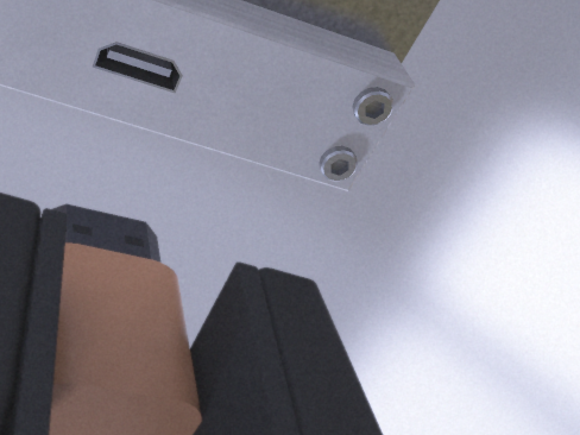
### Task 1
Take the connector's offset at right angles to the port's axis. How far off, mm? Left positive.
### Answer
5.7 mm

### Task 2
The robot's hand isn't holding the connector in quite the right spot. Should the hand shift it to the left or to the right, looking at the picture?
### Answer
It should shift it to the right.

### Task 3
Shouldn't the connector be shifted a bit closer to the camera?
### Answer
No

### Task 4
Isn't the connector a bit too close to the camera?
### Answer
Yes

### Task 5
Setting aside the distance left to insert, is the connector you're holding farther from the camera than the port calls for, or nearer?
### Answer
Nearer

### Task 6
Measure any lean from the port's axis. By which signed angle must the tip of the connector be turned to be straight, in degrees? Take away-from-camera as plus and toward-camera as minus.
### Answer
+4°

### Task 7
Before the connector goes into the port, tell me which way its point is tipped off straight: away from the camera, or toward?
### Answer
Toward

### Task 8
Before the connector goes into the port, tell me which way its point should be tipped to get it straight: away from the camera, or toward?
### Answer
Away

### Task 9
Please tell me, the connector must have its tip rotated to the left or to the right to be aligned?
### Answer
To the right.

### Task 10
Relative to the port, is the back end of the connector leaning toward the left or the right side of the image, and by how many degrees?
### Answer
Toward the right side, 3 degrees
